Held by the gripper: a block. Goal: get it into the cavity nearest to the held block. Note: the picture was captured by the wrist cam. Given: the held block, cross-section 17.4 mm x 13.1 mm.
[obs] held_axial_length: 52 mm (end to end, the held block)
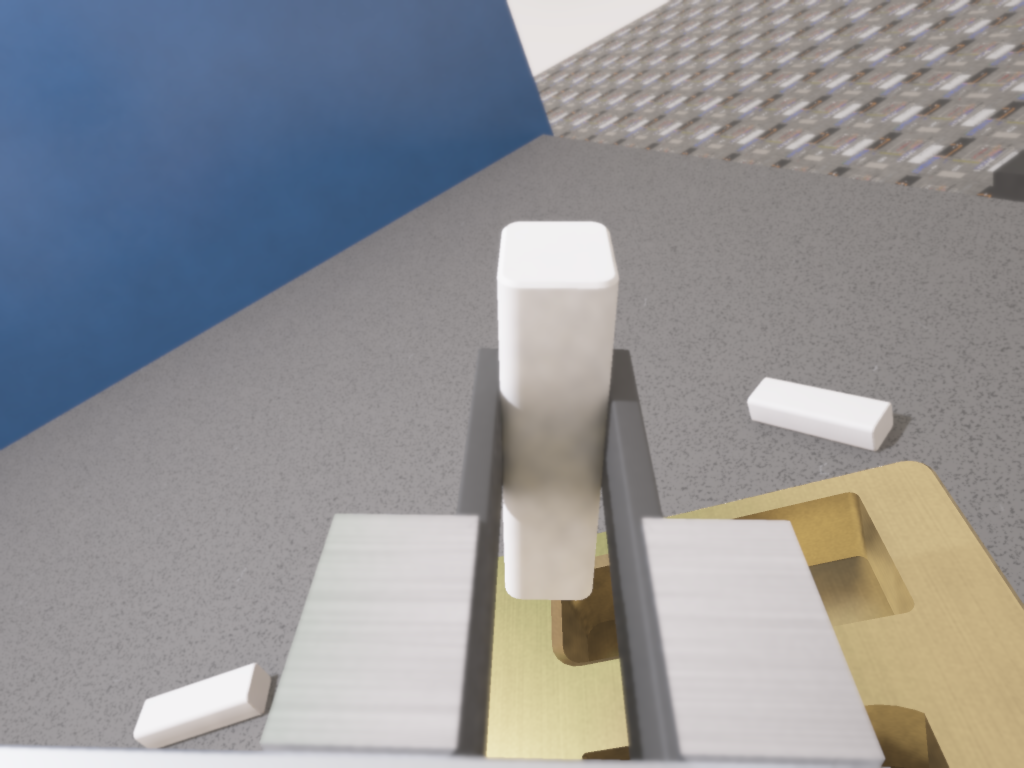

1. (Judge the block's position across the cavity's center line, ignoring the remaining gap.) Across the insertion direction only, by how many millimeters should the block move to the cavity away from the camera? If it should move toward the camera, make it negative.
+9.6 mm
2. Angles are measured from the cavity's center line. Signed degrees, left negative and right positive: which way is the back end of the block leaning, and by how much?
+19.8°
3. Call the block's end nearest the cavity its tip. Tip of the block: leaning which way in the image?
Left
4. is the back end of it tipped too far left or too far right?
right
